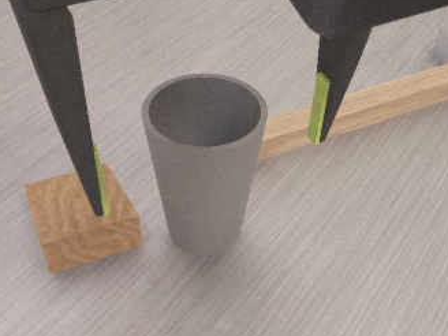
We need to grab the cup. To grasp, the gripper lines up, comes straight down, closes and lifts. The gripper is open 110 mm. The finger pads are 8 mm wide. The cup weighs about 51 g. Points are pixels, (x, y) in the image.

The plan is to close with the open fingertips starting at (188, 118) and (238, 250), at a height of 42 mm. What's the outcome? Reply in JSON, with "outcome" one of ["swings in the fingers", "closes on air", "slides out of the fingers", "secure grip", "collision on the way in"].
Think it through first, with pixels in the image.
Way in: clear.
The fingers overlap it by 48 mm from their tips.
Width at the pads: 60 mm
Once gripped, the pads press on it about 5° from head-on.
Weight: about 51 g
Center of mass: (204, 175), 3 mm horizontally from the middle of where it's gripped
The pads can hold that.
Answer: {"outcome": "secure grip"}
